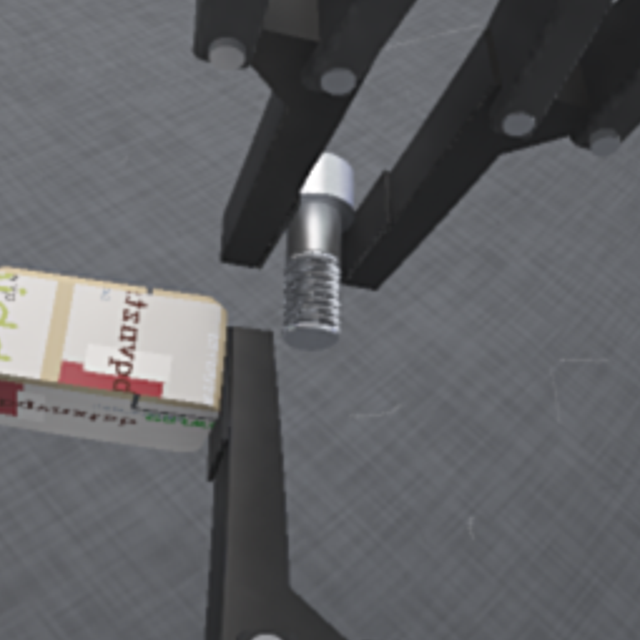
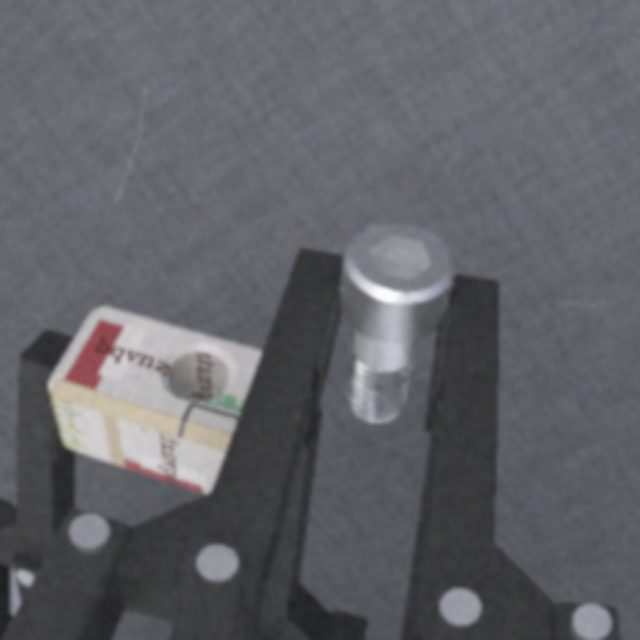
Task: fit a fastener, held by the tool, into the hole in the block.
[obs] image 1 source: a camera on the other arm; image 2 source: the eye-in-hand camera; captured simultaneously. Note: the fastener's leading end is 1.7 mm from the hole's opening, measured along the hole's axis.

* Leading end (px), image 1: [310, 339]
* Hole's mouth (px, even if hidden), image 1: [134, 316]
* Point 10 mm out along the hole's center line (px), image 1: [141, 263]
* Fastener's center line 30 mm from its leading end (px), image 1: [312, 190]
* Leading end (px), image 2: [375, 399]
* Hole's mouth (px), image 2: [198, 372]
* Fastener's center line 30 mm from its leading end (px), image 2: [397, 276]
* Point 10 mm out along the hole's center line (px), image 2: [196, 334]
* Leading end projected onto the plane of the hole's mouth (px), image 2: [374, 405]
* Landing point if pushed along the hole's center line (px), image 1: [310, 348]

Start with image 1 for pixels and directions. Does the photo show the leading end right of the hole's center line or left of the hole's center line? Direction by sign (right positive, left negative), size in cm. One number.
+2.91

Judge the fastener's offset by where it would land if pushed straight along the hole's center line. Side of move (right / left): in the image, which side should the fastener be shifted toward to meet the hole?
Left

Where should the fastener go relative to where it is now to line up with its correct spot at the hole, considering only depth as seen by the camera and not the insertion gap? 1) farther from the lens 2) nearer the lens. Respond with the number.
2
